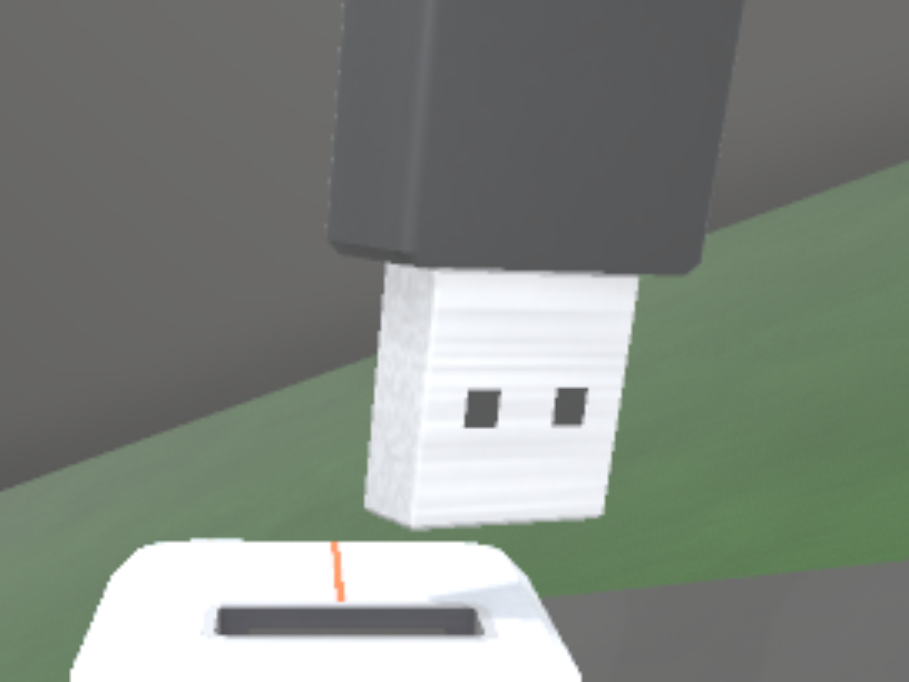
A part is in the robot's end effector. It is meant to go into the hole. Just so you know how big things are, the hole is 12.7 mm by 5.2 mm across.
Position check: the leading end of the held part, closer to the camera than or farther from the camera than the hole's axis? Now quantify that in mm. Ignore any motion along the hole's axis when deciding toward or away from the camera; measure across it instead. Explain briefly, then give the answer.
Tip at [484, 514], hole at [348, 621]
Gap along the axis ≈ 3.9 mm
Pushed straight in, it lands at [480, 589]
Its miss has a component of 36.0 px farther from the camera
Scale that way ≈ 5.51 px/mm
Offset = 36.0 / 5.51 = 6.5 mm
So: Farther, 6.5 mm
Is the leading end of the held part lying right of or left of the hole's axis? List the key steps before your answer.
Tip at [484, 514], hole at [348, 621]
Gap along the axis ≈ 3.9 mm
Pushed straight in, it lands at [480, 589]
Its miss has a component of 130.8 px right
Scale that way ≈ 20.08 px/mm
Offset = 130.8 / 20.08 = 6.5 mm
So: Right
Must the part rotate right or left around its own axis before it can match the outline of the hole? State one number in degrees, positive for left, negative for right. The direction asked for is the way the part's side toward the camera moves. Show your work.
Across its tip, its midline runs from [385, 520] to [576, 509]
Matched to the hole, that would run from [366, 506] to [602, 523]
So it's rolled about 29° right
So: +29
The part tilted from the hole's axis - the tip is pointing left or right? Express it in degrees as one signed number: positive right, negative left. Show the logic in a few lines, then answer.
Tip at [484, 514]
20 mm back along its center line: [538, 78]
If it were straight, that would be at [509, 77]
The difference has a component of 29.6 px right
At about 22.2 px/mm, that's 29.6 / 22.2 = 1.3 mm
Its back end leans asin(1.3 / 20) = 4° that way, so its tip points left
So: -4
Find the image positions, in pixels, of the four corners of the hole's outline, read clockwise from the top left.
[218, 605], [474, 606], [486, 638], [213, 637]
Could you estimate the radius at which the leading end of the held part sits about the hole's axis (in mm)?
9.2 mm
